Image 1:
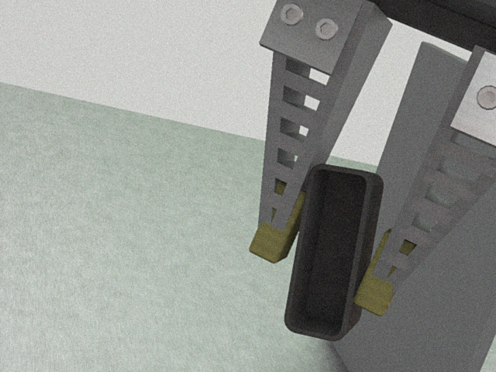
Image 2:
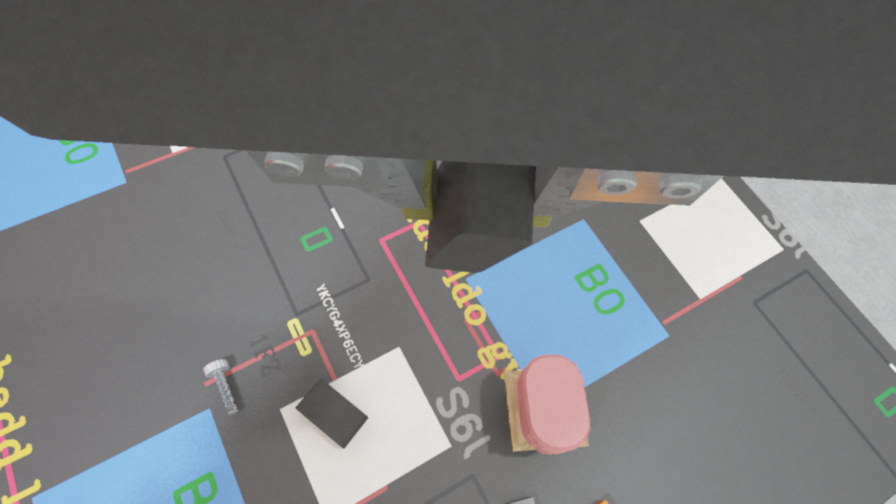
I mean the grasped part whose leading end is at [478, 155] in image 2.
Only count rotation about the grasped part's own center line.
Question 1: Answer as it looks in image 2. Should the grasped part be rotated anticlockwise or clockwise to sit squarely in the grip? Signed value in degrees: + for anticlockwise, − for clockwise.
15
